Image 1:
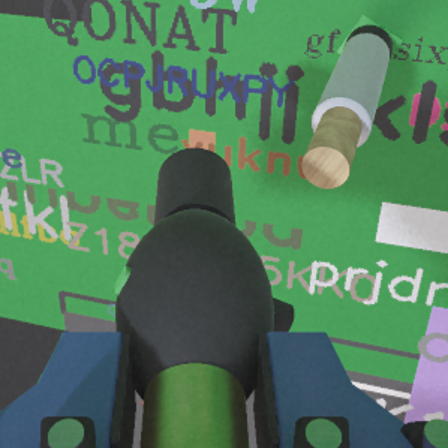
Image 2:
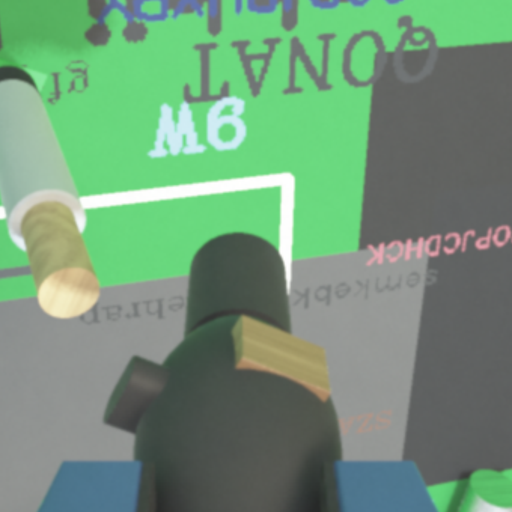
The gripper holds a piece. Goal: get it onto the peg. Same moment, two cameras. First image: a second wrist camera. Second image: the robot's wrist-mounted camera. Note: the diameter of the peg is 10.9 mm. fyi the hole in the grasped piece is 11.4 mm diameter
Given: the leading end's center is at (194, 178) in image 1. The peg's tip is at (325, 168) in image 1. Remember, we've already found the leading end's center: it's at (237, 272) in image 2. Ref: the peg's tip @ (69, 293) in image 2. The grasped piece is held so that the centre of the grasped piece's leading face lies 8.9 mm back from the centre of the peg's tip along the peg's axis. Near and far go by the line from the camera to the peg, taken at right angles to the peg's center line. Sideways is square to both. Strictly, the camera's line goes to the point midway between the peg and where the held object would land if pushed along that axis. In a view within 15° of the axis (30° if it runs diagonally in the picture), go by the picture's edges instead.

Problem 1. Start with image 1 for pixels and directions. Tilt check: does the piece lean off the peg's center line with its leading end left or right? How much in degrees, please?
Left, 19 deg
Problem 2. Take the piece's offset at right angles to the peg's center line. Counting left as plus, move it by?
-25.3 mm
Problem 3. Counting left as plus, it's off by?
25.3 mm
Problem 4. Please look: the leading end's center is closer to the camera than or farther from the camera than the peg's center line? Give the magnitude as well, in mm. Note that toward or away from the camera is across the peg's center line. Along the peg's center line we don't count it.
Farther, 13.8 mm
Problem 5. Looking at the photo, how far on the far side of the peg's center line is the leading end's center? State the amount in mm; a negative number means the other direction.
13.8
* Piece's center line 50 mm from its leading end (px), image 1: (194, 344)
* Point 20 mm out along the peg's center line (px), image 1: (308, 214)
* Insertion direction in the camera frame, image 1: [0.34, -0.41, 0.84]
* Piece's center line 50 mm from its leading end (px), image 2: (237, 496)
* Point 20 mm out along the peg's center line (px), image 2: (92, 366)
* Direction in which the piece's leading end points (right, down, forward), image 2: [0.00, -0.48, 0.88]
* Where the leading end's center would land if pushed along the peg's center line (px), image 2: (221, 245)
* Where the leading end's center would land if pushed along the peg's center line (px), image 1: (207, 160)
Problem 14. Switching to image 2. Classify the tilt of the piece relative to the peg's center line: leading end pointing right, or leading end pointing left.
Right
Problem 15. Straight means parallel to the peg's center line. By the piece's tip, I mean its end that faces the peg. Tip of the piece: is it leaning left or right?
Right.
